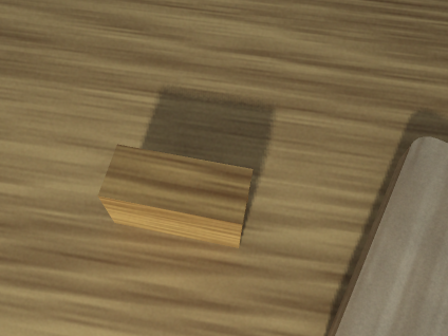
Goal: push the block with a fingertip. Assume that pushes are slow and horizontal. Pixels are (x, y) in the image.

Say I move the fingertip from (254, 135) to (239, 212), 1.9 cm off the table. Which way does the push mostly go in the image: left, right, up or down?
down

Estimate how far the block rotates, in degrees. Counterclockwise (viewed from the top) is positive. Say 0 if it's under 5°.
-32
